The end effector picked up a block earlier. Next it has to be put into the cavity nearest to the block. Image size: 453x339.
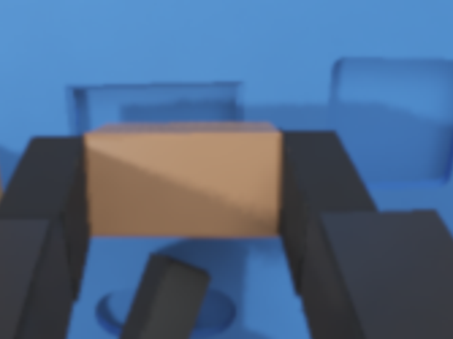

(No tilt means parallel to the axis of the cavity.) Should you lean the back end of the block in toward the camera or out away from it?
away
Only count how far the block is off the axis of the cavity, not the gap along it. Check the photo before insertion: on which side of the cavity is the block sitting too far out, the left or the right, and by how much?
The right, 9 mm
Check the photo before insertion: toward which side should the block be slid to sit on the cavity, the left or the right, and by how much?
The left, 9 mm
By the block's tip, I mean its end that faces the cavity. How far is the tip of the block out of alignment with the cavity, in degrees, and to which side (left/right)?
3.5 degrees, right
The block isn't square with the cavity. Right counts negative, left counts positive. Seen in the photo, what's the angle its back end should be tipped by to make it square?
-3.5°
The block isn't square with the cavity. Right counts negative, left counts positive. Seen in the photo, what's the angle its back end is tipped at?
3.5°
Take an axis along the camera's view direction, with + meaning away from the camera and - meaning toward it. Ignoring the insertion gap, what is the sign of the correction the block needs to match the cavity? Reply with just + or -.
-
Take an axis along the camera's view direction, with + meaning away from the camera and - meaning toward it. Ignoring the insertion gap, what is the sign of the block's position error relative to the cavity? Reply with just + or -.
+
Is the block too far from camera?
Yes
